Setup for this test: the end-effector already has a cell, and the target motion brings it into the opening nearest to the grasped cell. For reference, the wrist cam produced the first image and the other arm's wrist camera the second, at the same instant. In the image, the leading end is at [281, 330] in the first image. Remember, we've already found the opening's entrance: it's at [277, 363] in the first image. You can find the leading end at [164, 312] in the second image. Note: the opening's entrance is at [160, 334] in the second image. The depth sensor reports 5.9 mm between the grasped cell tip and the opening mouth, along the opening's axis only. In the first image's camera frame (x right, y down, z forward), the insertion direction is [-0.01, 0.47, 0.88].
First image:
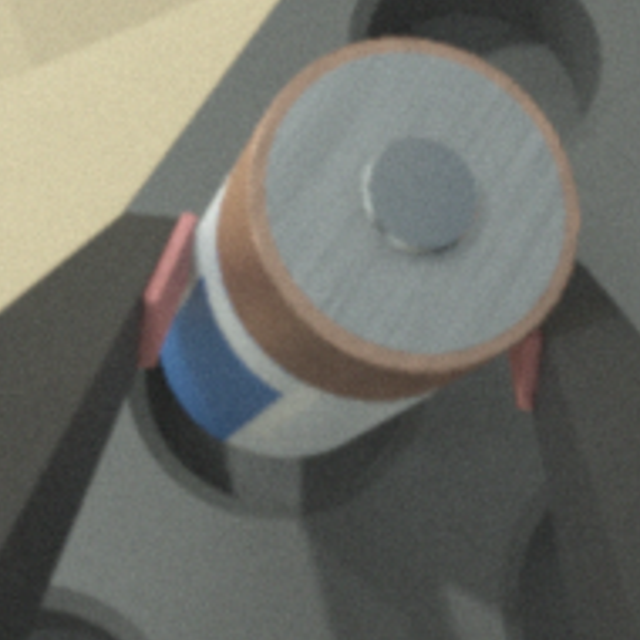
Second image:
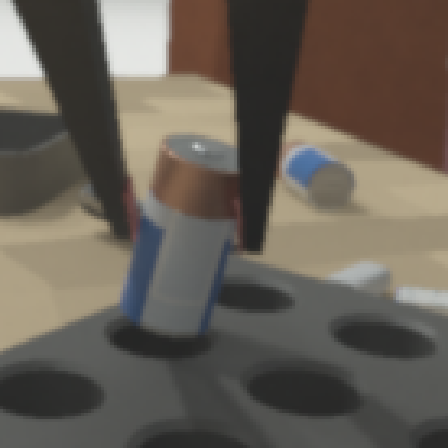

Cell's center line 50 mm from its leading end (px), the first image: [418, 197]
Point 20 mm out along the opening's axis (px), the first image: [276, 303]
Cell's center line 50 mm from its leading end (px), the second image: [208, 151]
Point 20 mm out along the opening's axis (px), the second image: [163, 266]
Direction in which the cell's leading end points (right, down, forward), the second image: [-0.22, 0.93, 0.29]
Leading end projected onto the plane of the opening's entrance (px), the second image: [163, 332]
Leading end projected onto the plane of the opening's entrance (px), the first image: [281, 347]

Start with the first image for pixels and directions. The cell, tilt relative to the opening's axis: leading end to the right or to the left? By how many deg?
Left, 12 deg

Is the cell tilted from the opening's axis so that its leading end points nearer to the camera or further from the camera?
Further

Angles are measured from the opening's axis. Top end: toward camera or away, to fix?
away

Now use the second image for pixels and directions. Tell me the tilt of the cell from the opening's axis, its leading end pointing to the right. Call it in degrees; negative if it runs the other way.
-12
